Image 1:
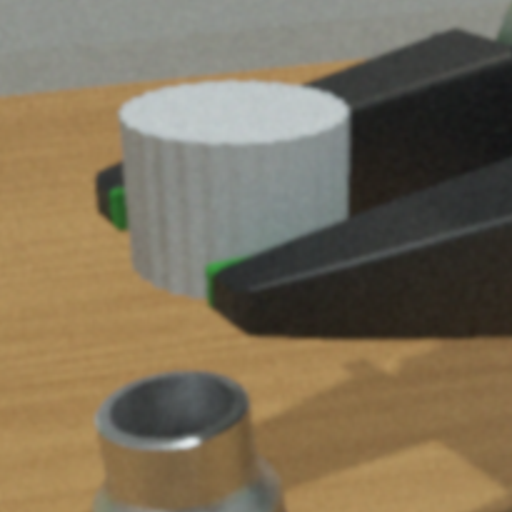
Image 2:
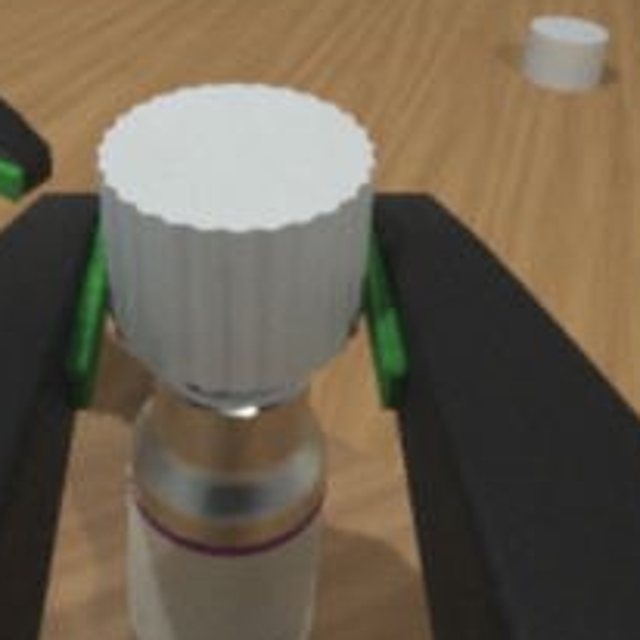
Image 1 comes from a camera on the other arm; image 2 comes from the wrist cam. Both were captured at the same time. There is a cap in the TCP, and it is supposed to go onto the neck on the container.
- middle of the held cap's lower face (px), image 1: (240, 256)
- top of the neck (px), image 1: (172, 405)
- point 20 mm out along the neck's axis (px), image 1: (150, 267)
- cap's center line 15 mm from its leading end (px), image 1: (236, 143)
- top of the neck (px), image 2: (233, 353)
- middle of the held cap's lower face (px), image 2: (236, 296)
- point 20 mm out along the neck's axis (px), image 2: (240, 222)
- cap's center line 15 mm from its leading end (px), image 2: (236, 182)
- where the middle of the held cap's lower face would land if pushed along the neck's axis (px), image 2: (229, 423)
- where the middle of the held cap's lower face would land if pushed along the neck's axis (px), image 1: (254, 379)
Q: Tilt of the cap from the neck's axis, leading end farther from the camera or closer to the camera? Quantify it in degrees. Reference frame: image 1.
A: farther, 0.8 degrees
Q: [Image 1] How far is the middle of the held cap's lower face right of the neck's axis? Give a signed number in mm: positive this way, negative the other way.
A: 11.5
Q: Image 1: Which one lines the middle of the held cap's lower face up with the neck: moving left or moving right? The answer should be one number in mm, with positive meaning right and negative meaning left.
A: -11.5
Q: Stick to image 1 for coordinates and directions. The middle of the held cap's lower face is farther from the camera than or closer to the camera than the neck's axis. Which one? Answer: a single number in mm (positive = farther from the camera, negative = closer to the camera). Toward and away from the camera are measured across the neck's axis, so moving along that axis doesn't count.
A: 4.2
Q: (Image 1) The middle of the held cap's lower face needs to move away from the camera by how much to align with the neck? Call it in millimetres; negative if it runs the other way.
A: -4.2
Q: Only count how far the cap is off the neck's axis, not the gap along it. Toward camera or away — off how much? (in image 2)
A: 12.2 mm toward the camera.
